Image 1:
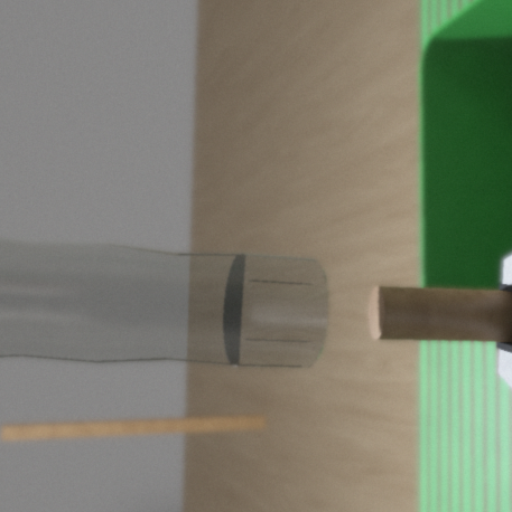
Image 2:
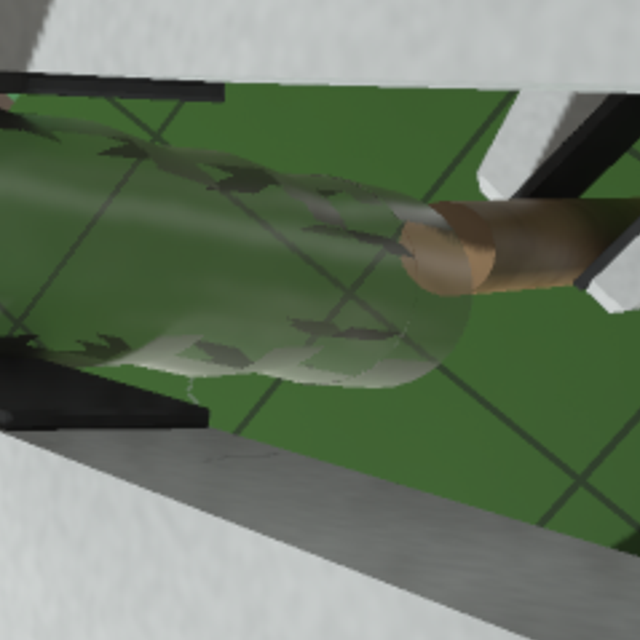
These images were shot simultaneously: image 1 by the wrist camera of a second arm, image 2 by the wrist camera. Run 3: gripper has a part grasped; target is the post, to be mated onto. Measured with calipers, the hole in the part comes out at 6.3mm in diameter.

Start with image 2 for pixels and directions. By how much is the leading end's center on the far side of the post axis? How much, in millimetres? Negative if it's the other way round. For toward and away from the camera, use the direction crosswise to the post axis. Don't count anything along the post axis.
2

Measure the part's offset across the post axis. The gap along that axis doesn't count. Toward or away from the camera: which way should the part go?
Toward the camera

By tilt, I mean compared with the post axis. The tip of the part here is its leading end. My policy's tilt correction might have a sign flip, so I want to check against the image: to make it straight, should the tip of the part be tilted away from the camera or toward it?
The tip should be tilted toward the camera.

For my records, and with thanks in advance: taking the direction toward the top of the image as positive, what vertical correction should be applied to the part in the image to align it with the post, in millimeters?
+2 mm

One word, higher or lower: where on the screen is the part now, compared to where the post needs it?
lower
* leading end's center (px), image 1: [310, 312]
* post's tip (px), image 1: [376, 312]
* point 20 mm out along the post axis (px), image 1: [183, 307]
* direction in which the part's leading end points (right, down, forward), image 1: [0.91, 0.07, 0.41]
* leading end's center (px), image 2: [371, 287]
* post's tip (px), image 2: [446, 248]
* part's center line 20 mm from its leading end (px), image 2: [210, 263]
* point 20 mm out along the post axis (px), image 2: [279, 257]
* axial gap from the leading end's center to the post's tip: 6 mm
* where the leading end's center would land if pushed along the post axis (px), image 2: [421, 283]
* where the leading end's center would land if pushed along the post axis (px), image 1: [368, 314]
